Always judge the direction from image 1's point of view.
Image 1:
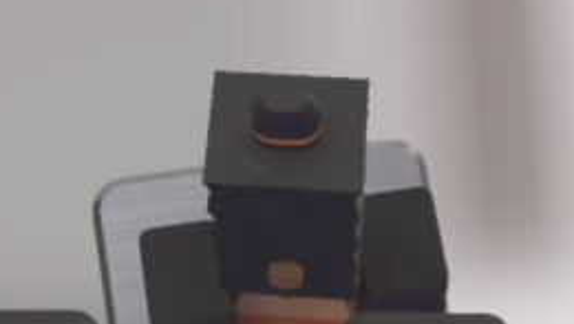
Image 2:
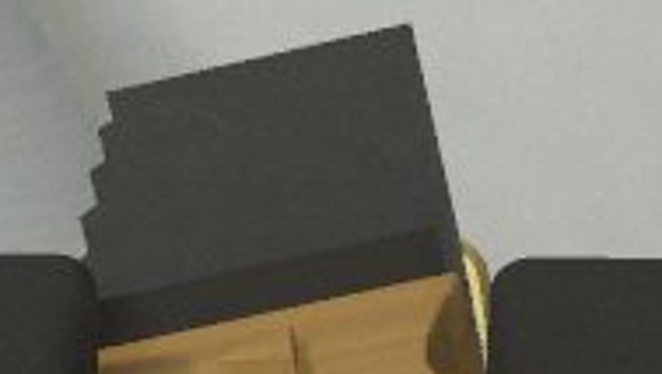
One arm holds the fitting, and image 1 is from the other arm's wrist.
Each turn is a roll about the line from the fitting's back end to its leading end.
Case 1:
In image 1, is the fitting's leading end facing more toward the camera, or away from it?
toward

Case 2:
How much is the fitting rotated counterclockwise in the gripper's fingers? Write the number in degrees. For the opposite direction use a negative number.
-13
